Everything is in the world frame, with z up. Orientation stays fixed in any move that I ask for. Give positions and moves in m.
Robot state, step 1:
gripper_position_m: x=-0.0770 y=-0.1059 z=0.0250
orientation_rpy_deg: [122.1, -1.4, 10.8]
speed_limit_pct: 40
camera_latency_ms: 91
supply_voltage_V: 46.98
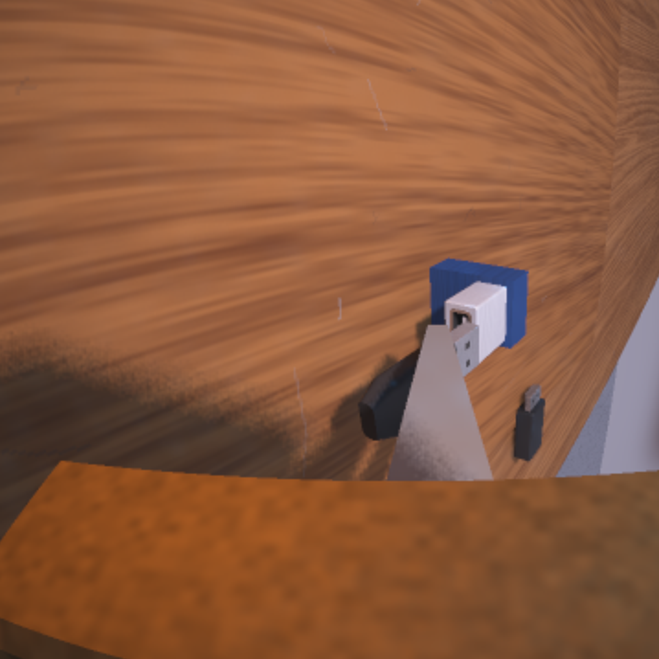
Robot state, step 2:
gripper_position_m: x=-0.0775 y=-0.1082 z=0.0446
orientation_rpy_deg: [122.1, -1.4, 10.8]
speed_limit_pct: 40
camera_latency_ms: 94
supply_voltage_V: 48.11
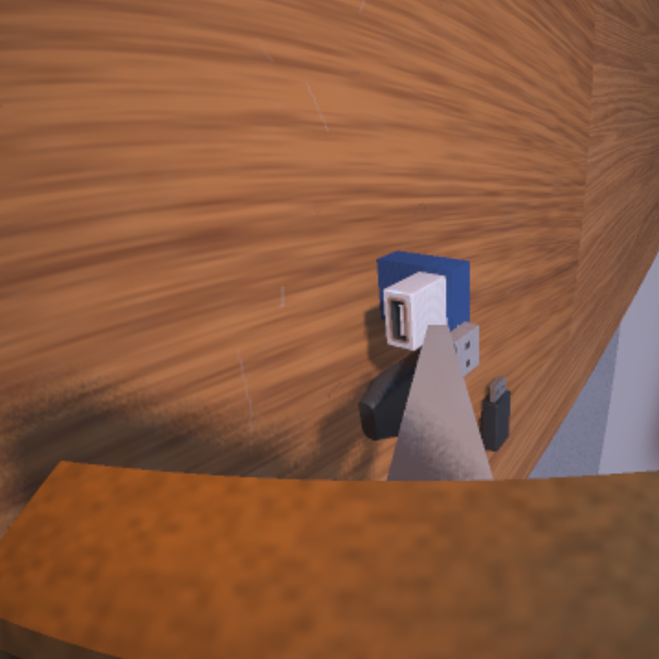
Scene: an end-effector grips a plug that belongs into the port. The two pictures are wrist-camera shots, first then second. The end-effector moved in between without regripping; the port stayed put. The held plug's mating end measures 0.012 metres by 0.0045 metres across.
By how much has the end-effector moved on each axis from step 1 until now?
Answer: x=-0.0005 y=-0.0023 z=0.0196

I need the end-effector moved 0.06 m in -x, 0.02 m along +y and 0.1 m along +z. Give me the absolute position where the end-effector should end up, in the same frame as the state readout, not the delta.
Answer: x=-0.1375 y=-0.0882 z=0.1446

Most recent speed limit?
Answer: 40%
